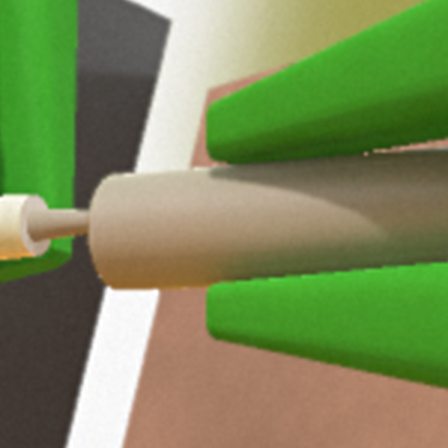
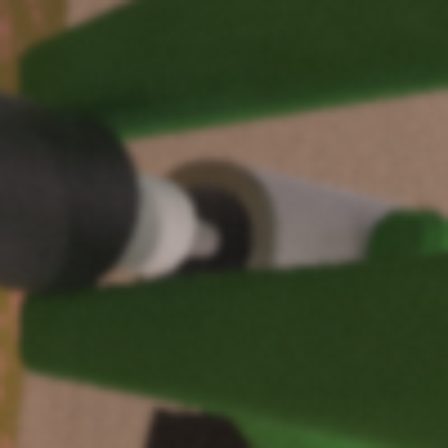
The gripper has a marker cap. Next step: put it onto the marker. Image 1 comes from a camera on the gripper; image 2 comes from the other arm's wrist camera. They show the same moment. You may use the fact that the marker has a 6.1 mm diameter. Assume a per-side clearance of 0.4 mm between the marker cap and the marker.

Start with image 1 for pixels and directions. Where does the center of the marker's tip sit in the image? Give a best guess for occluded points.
(95, 220)
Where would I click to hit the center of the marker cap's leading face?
(115, 233)
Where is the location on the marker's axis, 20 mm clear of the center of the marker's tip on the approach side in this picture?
(300, 204)
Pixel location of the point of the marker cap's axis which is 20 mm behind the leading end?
(325, 220)
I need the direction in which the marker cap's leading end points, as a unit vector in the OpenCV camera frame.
[-0.86, -0.03, 0.51]
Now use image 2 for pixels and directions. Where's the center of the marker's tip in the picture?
(204, 239)
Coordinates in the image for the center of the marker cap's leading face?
(202, 241)
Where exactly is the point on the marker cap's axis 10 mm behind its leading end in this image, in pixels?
(275, 255)
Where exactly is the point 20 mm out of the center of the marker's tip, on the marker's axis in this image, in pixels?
(346, 273)
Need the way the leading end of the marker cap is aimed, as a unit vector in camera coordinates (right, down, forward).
[-0.59, 0.01, -0.81]
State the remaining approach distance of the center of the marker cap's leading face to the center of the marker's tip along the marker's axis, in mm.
2.1 mm
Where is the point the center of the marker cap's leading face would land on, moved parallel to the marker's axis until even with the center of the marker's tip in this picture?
(186, 237)
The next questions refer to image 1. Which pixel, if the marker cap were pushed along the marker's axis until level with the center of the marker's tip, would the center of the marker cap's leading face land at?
(95, 235)
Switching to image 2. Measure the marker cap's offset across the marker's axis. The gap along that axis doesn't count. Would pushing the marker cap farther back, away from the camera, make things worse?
Yes
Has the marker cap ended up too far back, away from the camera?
Yes
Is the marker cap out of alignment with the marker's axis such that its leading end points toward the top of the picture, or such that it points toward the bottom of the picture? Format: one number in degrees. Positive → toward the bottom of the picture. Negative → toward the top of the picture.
1
